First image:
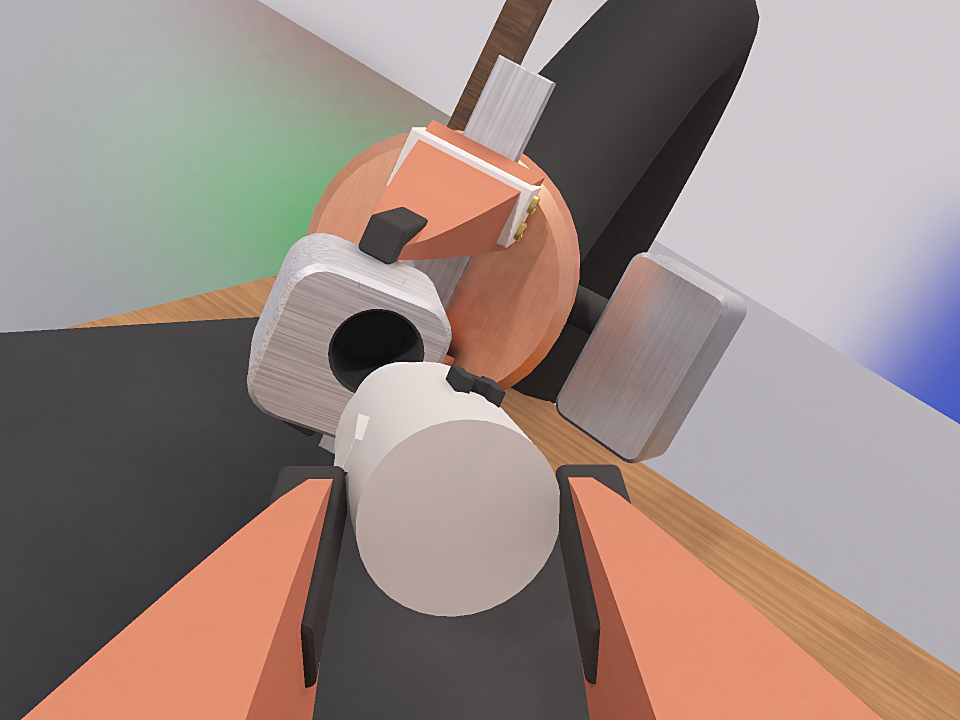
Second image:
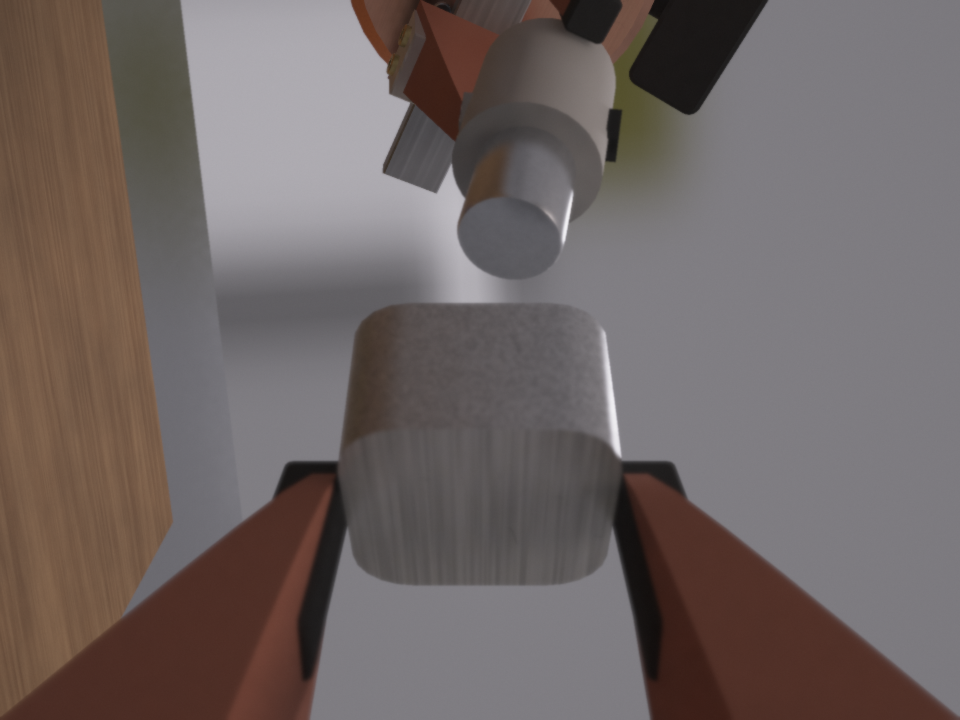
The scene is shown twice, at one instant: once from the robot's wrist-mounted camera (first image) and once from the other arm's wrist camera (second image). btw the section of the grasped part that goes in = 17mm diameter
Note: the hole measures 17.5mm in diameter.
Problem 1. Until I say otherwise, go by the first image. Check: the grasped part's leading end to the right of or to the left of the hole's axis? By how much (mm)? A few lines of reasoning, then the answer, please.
Tip at [400, 408], hole at [376, 354]
Gap along the axis ≈ 25.2 mm
Pushed straight in, it lands at [388, 353]
Its miss has a component of 11.6 px right
Scale that way ≈ 5.12 px/mm
Offset = 11.6 / 5.12 = 2.3 mm
Final answer: Right, 2.3 mm

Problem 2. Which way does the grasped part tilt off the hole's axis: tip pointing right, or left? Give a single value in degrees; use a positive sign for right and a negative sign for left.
-5

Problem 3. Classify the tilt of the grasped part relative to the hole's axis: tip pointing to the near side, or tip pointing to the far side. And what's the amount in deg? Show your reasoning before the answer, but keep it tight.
If it were straight, the grasped part would be seen about 27° from end-on
It's seen about 19° from end-on
Its rear end leans 27 - 19 = 8° to the near side, so its tip points to the far side
Final answer: Far side, 8°
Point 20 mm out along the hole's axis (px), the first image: [385, 397]
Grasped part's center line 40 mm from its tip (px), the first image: [446, 493]
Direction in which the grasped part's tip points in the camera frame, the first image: [-0.23, -0.23, 0.95]
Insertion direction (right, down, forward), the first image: [-0.17, -0.39, 0.90]
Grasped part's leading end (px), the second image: [509, 239]
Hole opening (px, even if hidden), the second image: [505, 366]
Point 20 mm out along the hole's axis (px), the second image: [502, 271]
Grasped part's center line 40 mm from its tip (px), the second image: [541, 107]
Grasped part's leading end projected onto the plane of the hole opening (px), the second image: [513, 356]
